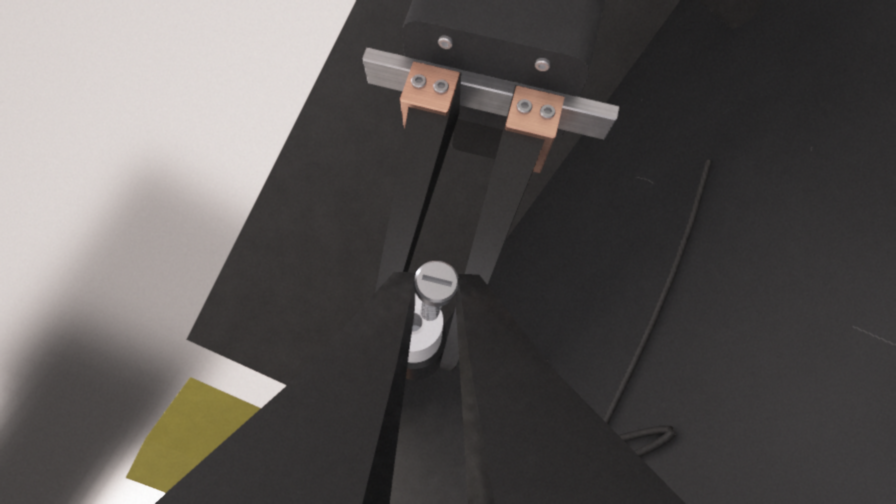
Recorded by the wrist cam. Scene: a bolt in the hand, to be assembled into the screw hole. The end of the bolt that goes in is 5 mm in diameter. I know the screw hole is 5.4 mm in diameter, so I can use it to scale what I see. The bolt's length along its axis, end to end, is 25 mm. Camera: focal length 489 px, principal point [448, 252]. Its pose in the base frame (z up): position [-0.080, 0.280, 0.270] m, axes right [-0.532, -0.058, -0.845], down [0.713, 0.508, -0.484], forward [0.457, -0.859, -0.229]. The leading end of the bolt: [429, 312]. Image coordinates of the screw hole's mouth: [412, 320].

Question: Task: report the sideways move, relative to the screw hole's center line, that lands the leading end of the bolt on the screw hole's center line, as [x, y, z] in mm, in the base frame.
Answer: [2.7, 0.8, 3.8]

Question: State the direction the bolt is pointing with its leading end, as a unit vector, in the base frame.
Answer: [0.74, -0.59, -0.32]

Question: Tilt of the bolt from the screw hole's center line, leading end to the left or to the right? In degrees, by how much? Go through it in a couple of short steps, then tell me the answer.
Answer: Leading end at [429, 312]
20 mm back along its center line: [435, 288]
If it were straight, that would be at [429, 287]
The difference has a component of 5.4 px to the right
At about 4.5 px/mm, that's 5.4 / 4.5 = 1.2 mm
Its tail end leans asin(1.2 / 20) = 3° that way, so its leading end points to the left
=> Left, 3°
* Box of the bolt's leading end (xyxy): [420, 303, 439, 321]
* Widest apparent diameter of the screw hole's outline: 20 px
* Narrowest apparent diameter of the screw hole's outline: 19 px
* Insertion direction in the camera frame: [-0.03, 0.39, 0.92]
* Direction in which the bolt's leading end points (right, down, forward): [-0.10, 0.38, 0.92]
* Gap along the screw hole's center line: 6.3 mm
